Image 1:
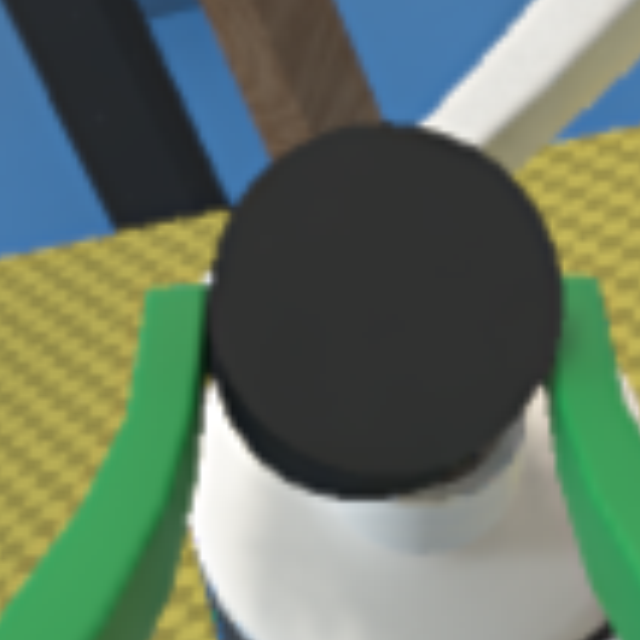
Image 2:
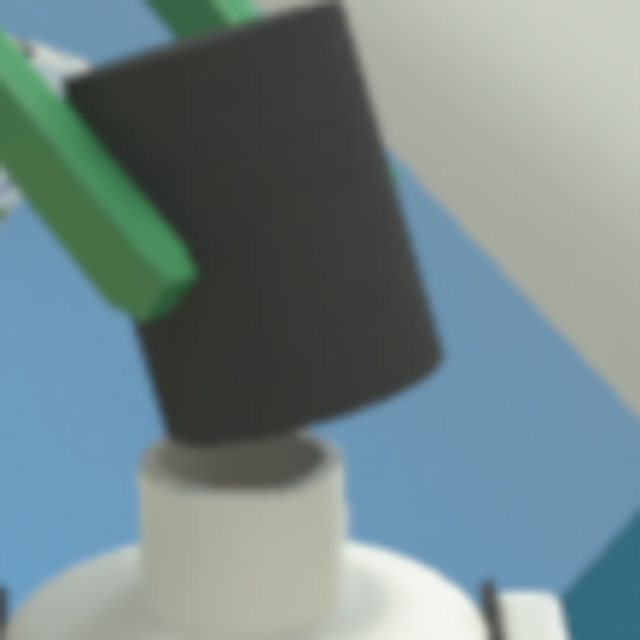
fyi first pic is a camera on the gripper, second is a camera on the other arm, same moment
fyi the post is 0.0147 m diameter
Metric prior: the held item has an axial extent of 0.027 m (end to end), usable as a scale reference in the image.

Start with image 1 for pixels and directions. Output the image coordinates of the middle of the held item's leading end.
(361, 351)

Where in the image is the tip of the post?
(422, 406)

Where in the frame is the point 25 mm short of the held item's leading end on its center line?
(385, 300)

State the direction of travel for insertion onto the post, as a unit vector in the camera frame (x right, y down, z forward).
[0.02, 0.43, 0.90]

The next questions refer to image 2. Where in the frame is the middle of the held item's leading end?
(305, 396)

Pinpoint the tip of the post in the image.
(240, 456)

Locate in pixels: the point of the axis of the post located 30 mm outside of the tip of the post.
(233, 42)

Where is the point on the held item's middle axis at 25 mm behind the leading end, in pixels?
(207, 61)

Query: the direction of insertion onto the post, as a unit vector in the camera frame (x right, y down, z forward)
[0.02, 0.98, 0.21]

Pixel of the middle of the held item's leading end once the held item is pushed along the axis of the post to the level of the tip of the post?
(306, 448)

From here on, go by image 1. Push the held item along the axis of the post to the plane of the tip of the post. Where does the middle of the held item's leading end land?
(361, 373)

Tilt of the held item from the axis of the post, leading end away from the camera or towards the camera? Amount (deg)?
away, 17 deg

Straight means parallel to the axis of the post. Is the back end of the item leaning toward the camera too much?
Yes

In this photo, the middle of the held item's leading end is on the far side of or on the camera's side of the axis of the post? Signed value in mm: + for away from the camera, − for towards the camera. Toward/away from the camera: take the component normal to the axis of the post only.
3

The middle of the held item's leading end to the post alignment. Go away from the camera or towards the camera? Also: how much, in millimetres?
towards, 3 mm

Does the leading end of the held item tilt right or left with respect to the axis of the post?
left

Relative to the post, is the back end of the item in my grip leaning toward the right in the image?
Yes

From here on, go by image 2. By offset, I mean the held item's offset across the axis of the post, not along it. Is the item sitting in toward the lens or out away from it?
out

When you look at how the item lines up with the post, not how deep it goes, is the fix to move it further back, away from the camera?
No
